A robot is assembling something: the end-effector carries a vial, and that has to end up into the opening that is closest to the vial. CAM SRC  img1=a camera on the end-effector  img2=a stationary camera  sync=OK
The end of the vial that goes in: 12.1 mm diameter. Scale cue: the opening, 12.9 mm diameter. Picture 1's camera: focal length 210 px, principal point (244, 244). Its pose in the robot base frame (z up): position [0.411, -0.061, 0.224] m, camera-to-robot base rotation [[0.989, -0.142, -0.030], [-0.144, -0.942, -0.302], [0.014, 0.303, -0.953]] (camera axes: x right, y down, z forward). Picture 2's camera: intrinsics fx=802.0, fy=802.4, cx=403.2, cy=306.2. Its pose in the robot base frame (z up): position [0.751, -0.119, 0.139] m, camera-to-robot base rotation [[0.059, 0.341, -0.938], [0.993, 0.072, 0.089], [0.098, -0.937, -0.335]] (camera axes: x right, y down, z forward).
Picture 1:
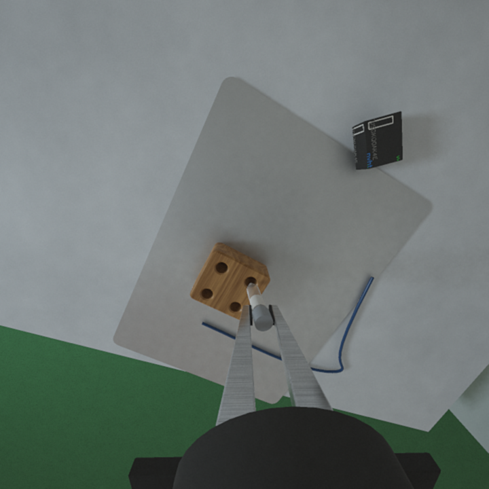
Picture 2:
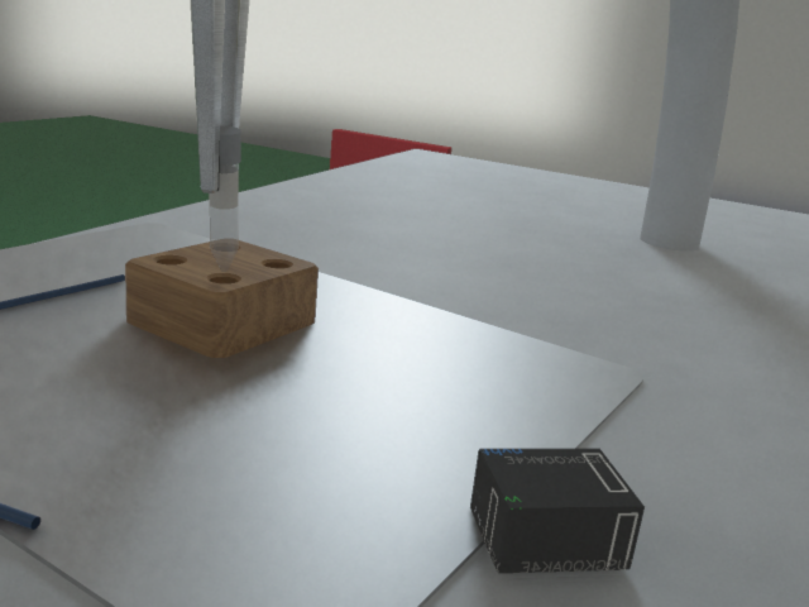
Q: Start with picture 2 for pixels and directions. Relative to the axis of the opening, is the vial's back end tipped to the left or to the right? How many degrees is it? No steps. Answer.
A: Left, 2°
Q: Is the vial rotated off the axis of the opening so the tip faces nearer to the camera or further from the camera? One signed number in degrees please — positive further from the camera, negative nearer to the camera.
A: 6
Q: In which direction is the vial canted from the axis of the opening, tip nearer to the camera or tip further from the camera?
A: Further
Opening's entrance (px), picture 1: (250, 282)
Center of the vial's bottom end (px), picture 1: (250, 284)
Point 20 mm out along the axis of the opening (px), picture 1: (251, 292)
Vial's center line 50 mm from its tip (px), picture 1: (260, 312)
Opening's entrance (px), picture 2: (223, 278)
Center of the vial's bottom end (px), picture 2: (224, 270)
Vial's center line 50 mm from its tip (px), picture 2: (223, 161)
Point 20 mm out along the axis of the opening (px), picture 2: (224, 235)
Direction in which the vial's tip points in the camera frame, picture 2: [-0.09, 0.89, 0.44]
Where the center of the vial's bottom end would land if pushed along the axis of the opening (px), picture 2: (224, 278)
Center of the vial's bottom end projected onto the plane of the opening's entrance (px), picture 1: (250, 282)
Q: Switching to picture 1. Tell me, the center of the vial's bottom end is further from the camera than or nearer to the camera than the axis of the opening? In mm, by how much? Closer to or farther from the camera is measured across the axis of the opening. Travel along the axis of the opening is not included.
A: Nearer, 0.1 mm
